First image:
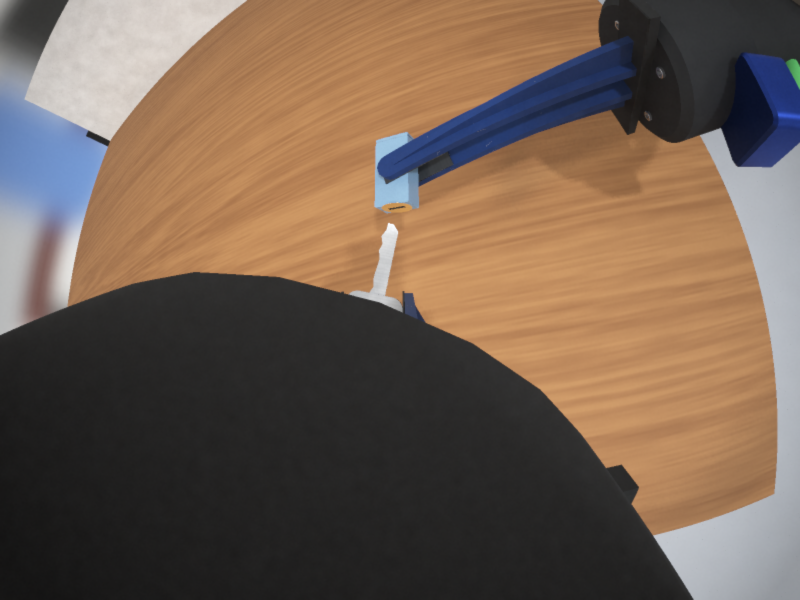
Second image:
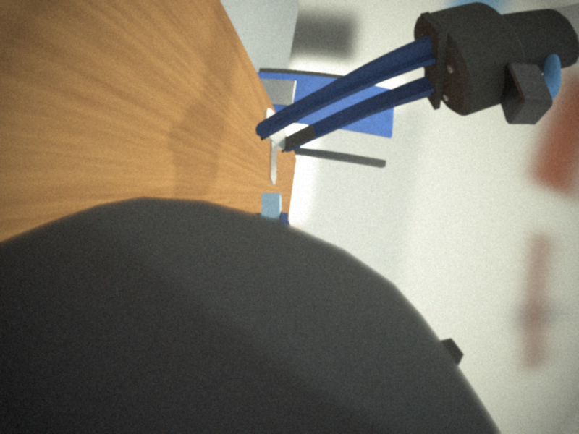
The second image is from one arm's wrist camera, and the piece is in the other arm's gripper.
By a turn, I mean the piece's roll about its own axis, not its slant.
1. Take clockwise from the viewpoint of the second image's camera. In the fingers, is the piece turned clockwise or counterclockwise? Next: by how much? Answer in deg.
Clockwise, 1 degree
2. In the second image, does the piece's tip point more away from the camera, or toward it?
Toward
